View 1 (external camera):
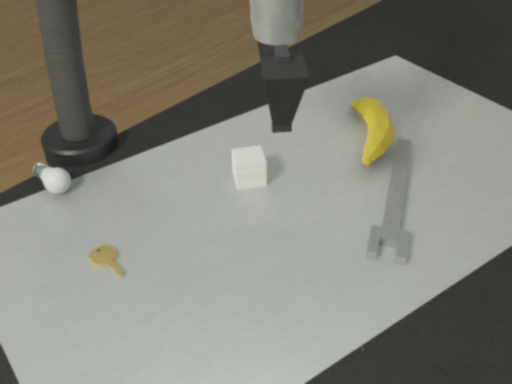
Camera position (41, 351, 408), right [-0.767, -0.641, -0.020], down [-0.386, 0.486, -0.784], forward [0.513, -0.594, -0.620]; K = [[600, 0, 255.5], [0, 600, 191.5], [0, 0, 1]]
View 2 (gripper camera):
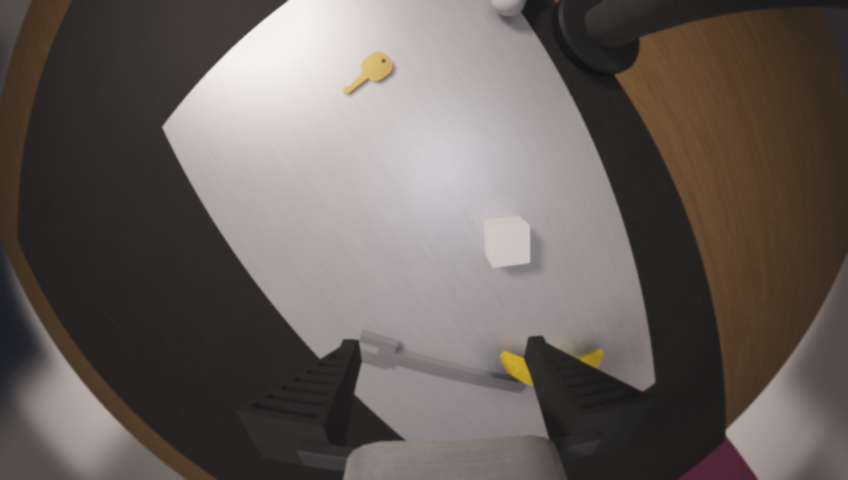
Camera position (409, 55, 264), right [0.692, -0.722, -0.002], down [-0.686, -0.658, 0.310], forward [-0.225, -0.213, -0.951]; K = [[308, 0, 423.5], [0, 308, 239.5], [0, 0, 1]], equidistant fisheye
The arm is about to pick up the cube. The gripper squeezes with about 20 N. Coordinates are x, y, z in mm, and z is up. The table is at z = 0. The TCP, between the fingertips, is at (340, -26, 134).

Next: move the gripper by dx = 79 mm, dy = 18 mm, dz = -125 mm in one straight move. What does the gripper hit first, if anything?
Nothing

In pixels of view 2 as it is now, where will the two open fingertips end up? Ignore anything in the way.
(432, 186) and (535, 188)

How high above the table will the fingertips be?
9 mm

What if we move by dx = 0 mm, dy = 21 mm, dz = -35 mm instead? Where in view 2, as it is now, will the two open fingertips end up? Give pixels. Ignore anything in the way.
(345, 297) and (490, 296)

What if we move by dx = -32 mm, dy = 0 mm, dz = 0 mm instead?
(328, 379) and (482, 381)
